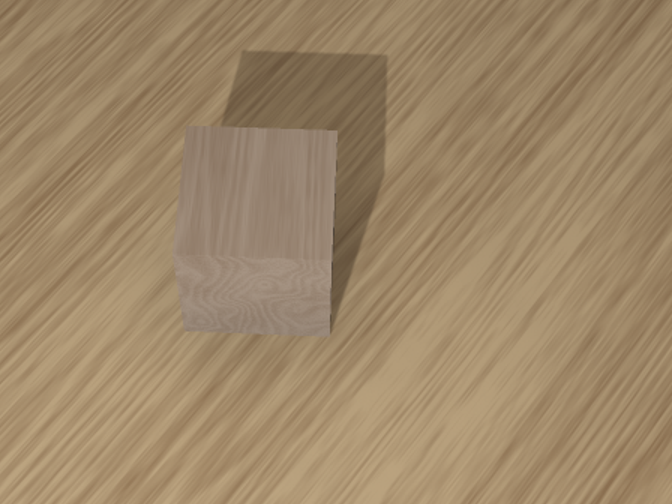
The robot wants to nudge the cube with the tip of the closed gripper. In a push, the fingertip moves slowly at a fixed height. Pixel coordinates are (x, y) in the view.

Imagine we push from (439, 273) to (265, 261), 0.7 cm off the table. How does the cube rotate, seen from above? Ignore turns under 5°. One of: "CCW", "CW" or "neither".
neither
